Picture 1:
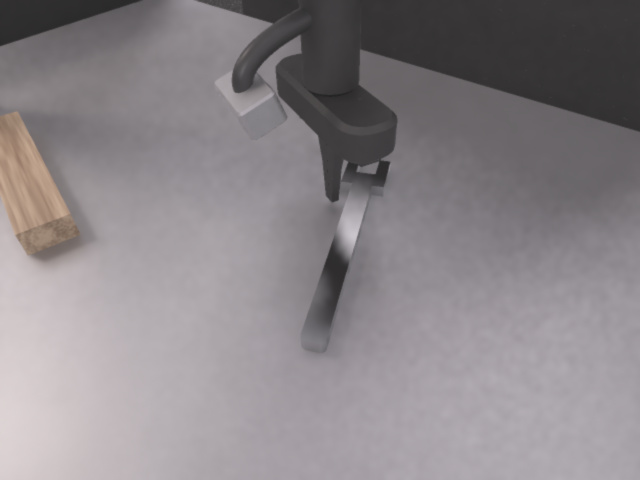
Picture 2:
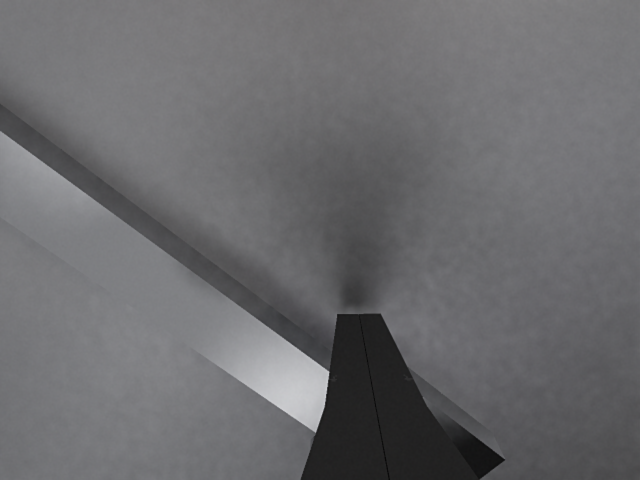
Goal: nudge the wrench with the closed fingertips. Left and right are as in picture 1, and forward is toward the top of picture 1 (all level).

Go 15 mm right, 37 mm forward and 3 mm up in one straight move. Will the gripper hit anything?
Yes
